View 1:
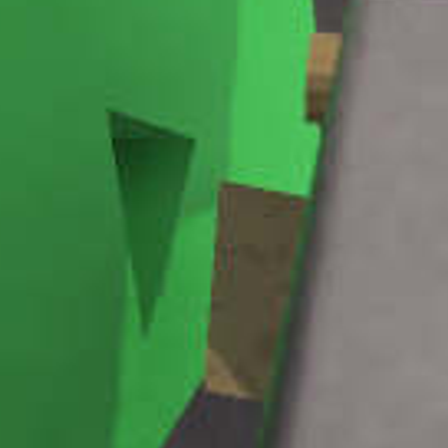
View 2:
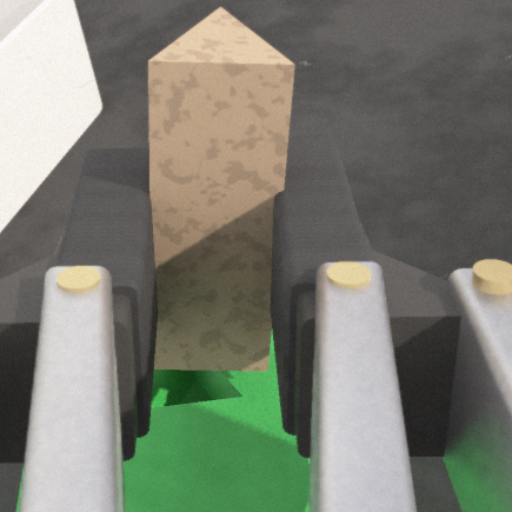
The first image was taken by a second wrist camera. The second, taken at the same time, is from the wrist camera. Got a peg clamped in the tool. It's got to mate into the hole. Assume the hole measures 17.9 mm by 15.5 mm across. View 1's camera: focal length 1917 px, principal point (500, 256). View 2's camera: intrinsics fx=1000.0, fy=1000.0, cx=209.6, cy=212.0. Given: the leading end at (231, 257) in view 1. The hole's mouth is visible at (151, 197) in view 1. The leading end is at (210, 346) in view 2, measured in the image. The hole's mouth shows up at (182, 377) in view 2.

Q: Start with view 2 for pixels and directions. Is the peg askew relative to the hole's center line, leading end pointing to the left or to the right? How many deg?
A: 11° left
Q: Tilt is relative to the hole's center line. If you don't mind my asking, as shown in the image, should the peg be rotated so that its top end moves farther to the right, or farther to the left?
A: Its top end should move 11° farther to the left.
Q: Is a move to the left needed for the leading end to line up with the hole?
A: yes
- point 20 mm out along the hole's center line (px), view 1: (429, 202)
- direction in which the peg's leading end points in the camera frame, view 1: [-0.98, -0.19, 0.08]
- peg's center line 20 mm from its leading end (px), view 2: (213, 240)
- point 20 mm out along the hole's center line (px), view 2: (156, 279)
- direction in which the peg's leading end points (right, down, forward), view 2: [-0.03, 0.80, 0.60]
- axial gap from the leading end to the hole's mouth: 5 mm
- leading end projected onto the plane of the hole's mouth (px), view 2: (215, 369)
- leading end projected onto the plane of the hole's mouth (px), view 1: (164, 255)
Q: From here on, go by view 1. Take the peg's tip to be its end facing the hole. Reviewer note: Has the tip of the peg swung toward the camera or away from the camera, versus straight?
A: The tip has swung 5° toward the camera.
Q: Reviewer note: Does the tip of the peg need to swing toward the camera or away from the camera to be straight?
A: The tip needs to swing 5° away from the camera.
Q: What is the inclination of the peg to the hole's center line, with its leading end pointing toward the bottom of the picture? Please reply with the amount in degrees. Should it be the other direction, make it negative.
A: -10
